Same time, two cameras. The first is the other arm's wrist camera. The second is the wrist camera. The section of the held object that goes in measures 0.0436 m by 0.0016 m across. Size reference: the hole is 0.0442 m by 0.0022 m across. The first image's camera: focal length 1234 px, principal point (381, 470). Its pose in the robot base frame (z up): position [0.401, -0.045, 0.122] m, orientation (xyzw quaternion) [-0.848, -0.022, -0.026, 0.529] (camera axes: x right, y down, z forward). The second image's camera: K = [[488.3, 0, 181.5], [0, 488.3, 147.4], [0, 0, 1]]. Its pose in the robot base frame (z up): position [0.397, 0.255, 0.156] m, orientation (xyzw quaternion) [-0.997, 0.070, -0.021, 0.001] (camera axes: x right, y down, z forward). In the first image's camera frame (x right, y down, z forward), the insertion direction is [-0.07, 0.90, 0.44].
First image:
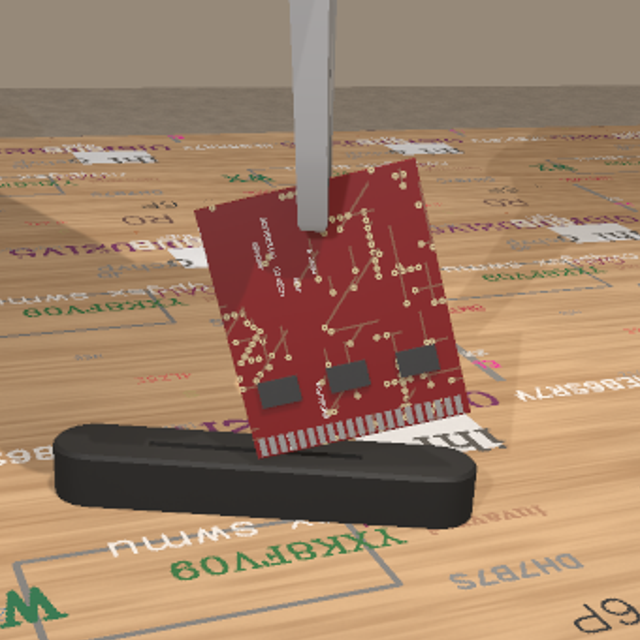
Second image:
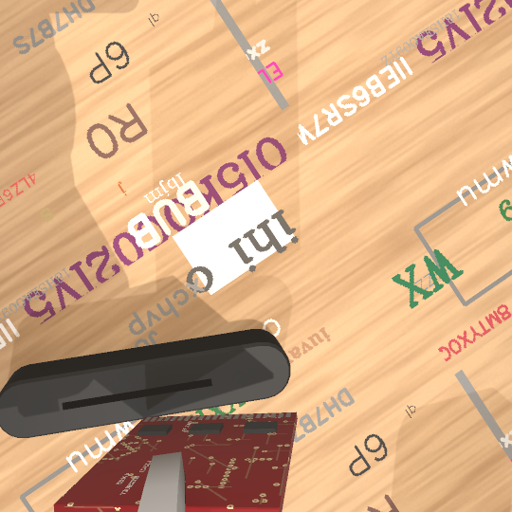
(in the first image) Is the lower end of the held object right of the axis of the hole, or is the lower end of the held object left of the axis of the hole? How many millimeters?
21.8 mm right
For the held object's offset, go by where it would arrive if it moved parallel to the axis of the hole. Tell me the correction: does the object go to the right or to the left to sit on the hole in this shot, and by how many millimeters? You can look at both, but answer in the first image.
To the left, 21.8 millimeters
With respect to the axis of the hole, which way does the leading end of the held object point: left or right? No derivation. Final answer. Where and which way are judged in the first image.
right
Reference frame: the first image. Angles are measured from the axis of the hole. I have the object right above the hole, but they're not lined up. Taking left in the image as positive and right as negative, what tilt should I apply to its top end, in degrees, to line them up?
-16.3°
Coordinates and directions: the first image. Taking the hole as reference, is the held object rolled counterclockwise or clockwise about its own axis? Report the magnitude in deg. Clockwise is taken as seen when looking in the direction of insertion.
0.0 degrees
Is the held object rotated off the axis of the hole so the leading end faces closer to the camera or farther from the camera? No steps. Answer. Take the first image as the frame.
closer
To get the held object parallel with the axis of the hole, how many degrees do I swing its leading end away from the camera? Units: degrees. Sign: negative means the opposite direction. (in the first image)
+14.0
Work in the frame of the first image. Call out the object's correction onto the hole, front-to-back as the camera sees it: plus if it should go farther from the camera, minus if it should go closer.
+7.2 mm
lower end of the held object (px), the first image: (364, 435)
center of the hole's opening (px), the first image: (255, 450)
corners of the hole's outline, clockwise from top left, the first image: (150, 441), (362, 455), (362, 459), (148, 445)
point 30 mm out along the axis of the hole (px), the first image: (259, 312)
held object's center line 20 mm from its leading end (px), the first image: (341, 338)
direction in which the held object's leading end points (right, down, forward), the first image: [0.23, 0.95, 0.22]
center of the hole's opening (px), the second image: (137, 394)
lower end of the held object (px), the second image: (218, 417)
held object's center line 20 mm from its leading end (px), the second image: (200, 445)
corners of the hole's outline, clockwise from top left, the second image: (61, 402), (211, 378), (212, 385), (62, 410)
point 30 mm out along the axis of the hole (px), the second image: (131, 458)
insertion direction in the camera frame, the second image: [-0.04, 0.01, 1.00]
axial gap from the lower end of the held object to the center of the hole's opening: 7.8 mm
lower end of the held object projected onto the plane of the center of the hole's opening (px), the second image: (215, 403)
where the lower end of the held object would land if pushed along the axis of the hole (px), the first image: (361, 470)
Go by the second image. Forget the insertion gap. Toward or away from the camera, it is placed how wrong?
Too far away from the camera
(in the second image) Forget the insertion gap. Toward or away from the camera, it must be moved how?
Toward the camera
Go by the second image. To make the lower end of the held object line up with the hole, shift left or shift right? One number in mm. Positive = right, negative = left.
-22.6
